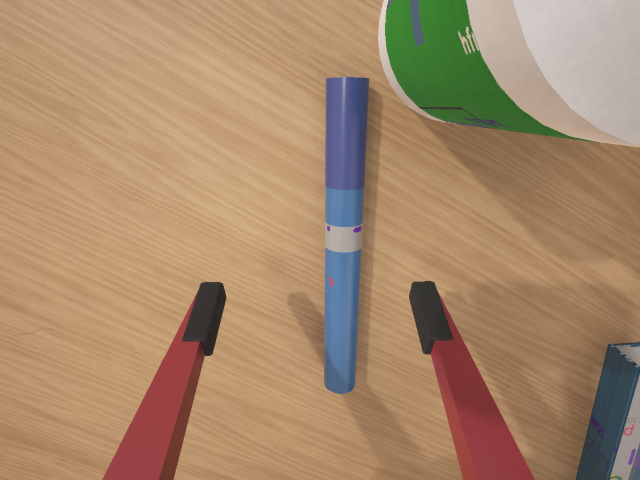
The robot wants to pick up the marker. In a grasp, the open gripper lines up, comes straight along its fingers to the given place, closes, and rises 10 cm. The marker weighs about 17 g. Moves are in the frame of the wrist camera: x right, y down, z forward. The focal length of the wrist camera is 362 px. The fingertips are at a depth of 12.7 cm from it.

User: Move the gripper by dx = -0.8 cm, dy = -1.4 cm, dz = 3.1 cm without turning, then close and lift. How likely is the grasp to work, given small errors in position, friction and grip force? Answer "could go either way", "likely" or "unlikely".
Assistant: likely

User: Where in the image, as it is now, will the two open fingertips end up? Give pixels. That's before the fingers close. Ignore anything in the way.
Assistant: (225, 249) and (373, 248)

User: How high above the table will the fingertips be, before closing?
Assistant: 0.7 cm
